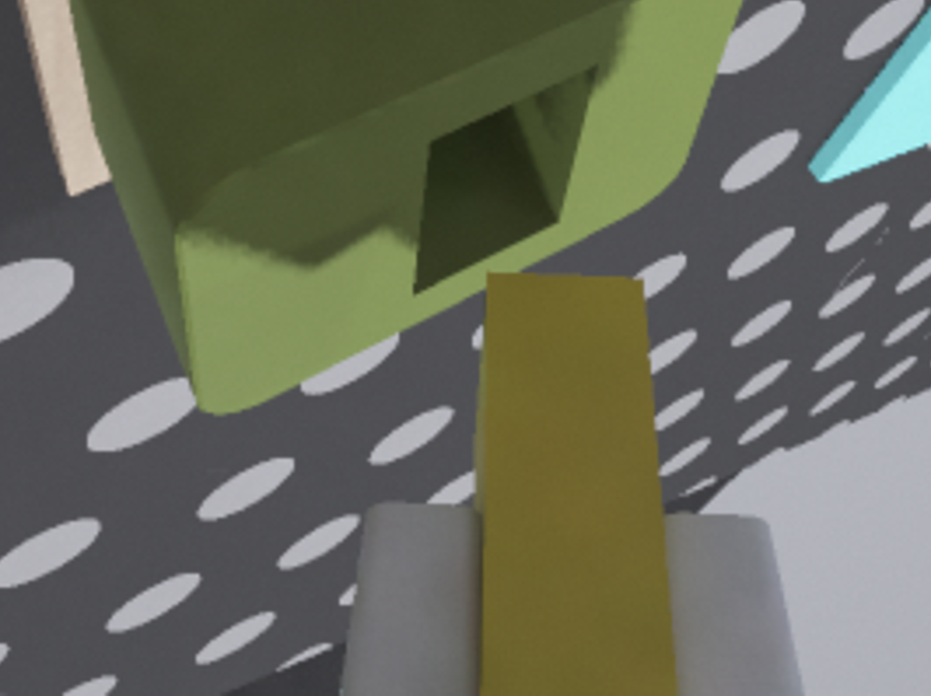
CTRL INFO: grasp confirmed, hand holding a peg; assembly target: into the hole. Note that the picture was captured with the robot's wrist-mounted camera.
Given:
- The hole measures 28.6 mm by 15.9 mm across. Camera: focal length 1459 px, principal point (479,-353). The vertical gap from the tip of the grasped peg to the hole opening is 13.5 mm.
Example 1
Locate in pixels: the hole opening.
(500,186)
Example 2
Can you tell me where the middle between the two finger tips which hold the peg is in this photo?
(560,569)
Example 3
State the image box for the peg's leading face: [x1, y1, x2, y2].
[474, 271, 643, 440]
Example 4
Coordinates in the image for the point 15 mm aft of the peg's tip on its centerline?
(559,552)
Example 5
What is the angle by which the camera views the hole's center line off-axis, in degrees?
69 degrees
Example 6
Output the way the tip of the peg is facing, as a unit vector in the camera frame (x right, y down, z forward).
[0.02, -0.57, 0.82]
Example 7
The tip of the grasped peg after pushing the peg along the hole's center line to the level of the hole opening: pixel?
(477,221)
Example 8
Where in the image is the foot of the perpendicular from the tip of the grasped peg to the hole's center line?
(580,325)
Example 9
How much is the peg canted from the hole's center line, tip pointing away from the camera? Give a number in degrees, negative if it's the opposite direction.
18
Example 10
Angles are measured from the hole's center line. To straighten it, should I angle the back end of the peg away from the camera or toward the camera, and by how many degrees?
Away from the camera, 18 degrees
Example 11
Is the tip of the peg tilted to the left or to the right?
The tip is tilted to the right.
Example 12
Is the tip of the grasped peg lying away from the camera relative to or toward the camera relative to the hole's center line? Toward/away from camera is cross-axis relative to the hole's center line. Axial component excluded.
Away
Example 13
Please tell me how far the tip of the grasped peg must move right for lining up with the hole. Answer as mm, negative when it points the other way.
3.3
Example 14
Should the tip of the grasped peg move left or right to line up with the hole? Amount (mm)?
Right, 3.3 mm
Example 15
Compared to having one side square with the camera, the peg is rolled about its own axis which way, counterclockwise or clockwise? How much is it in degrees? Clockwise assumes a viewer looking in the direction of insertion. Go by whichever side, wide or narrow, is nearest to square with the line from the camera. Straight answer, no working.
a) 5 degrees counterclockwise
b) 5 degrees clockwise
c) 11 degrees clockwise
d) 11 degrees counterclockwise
b
